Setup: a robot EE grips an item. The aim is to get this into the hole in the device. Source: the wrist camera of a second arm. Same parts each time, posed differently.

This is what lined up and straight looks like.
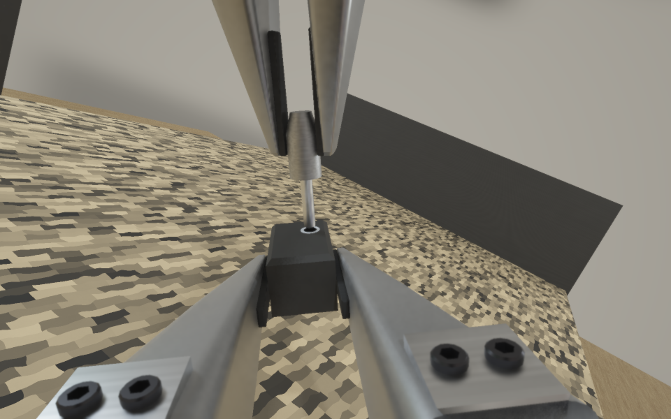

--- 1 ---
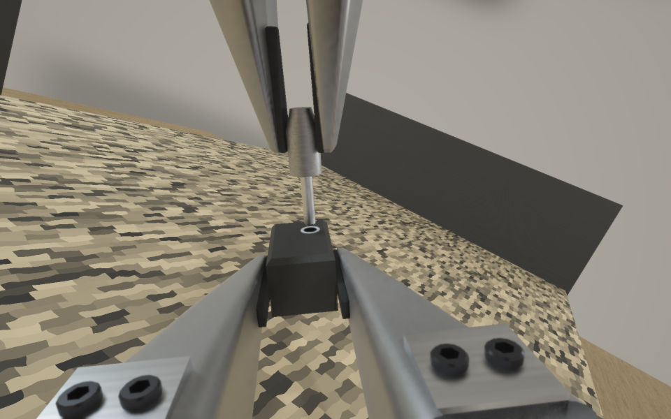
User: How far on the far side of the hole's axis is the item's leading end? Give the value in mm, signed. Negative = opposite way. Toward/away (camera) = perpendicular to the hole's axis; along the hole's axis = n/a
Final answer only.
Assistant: -0.2

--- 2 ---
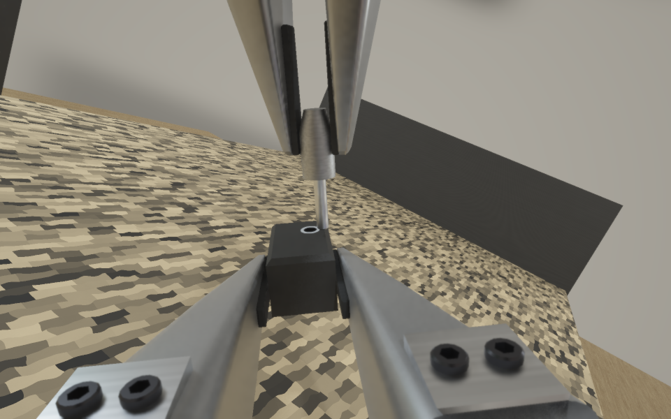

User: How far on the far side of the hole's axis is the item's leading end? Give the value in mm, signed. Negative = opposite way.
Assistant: -4.6

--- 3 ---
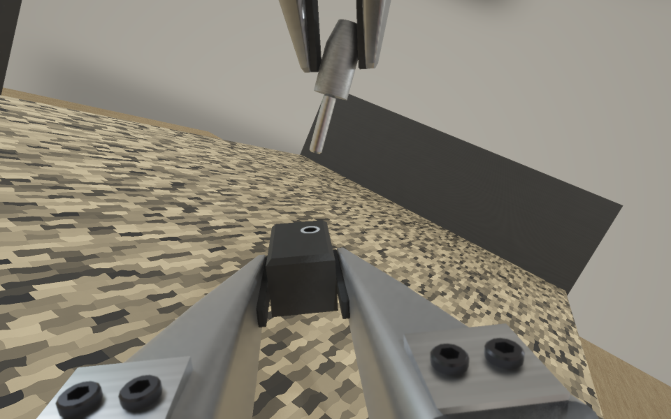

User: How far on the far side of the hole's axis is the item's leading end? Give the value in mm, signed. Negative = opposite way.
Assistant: -4.7

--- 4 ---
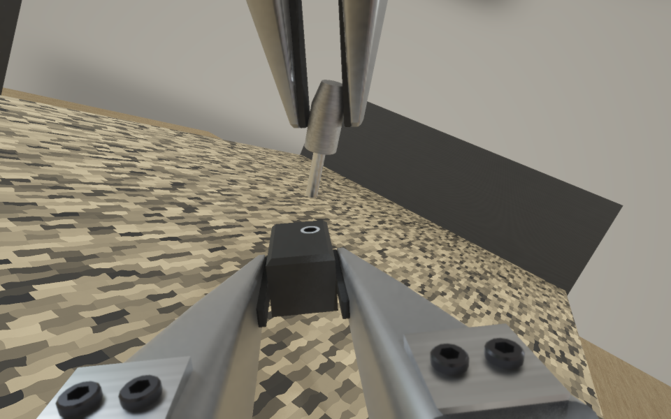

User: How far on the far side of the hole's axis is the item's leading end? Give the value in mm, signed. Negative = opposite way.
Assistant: 3.7

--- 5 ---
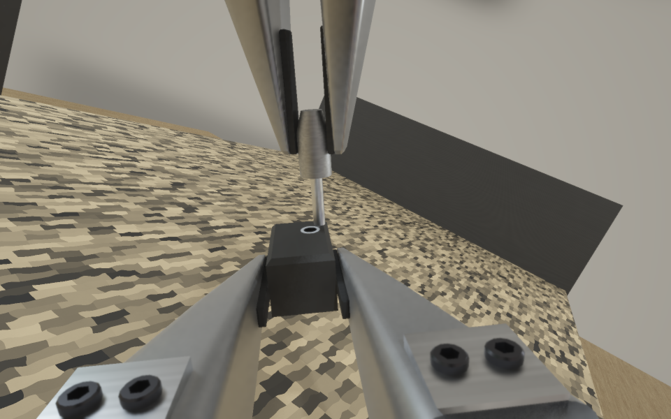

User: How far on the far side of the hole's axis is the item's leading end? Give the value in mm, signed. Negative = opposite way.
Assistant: 0.3

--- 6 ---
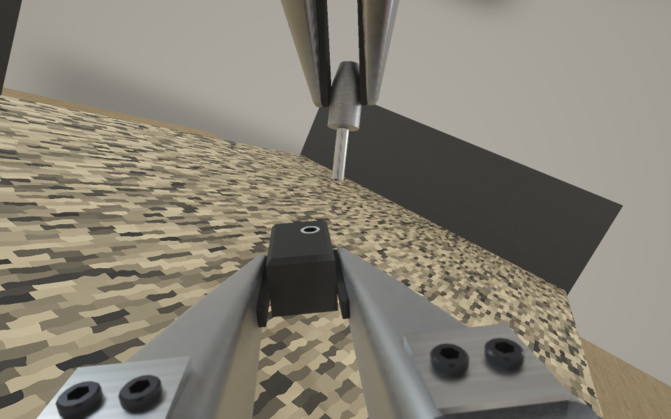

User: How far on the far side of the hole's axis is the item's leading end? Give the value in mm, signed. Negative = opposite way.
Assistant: -0.6

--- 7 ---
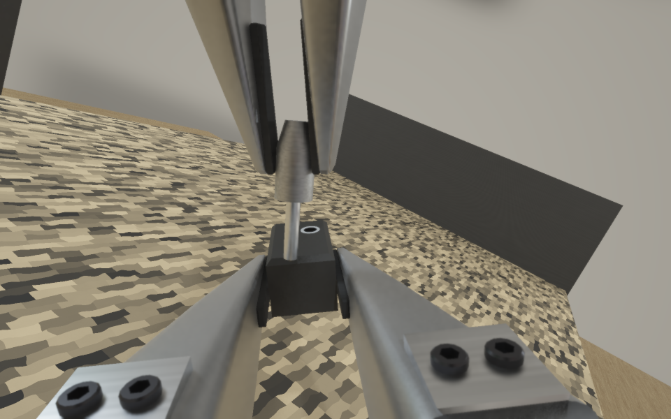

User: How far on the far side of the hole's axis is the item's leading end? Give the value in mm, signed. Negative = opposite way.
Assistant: -24.4
